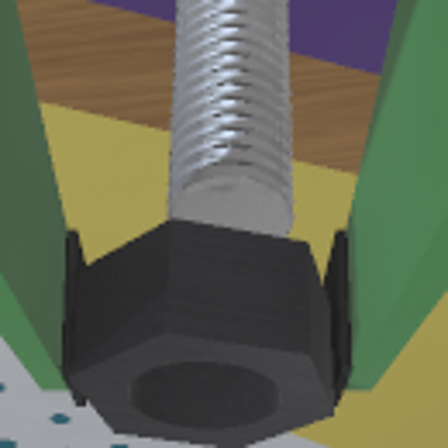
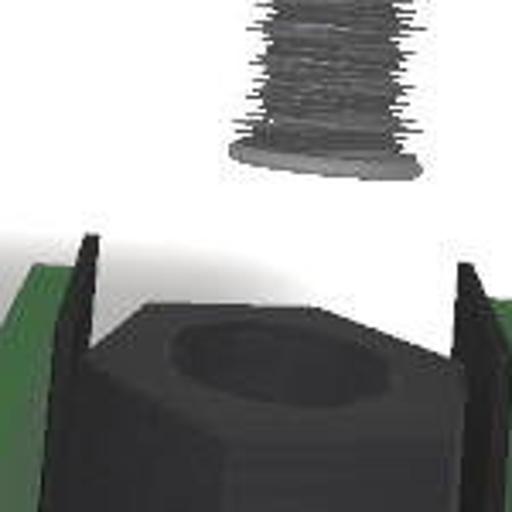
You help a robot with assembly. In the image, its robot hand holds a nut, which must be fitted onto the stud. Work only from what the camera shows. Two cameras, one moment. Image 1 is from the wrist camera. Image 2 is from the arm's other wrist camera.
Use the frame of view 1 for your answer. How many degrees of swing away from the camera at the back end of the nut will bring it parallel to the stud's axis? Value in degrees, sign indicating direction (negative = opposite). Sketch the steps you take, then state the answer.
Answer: Leading end at (208, 288)
10 mm back along its center line: (205, 367)
If it were straight, that would be at (207, 363)
The difference has a component of 4.0 px away from the camera
At about 4.84 px/mm, that's 4.0 / 4.84 = 0.8 mm
Its back end leans asin(0.8 / 10) = 5° that way, so its leading end points toward the camera
Final answer: -5
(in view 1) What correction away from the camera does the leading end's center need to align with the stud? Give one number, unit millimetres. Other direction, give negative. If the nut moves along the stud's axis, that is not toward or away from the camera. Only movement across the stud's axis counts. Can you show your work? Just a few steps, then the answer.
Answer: View 1: leading end at (208, 288), stud at (230, 223)
View 2: leading end at (280, 360), stud at (323, 167)
Let g be the gap along the axis, d the offset away from view 1's camera, and s the offset to the right in view 1
s ≈ -2.4 mm
In view 1 it looks 7.3 mm out along the axis: 0.78 g + 0.62 d + 0.01 s = 7.3
In view 2 it looks 12.9 mm out along the axis: 1.0 g - 0.08 d - 0.01 s = 12.9
Solving: g = 12.6 mm, d = -4.0 mm
Final answer: 4.0
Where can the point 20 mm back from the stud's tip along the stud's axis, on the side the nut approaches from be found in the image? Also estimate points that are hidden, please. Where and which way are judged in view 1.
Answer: (229, 363)
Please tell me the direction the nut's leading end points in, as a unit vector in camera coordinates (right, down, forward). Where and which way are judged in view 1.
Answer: [0.03, -0.88, 0.47]
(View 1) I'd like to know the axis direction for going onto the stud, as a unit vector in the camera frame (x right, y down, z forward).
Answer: [0.02, -0.84, 0.54]
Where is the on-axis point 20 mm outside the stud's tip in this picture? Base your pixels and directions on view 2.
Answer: (301, 462)
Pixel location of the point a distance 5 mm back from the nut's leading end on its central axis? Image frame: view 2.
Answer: (272, 438)
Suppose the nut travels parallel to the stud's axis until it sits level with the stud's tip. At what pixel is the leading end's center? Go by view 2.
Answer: (296, 170)
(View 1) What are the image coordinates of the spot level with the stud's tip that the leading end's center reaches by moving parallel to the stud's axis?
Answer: (210, 201)
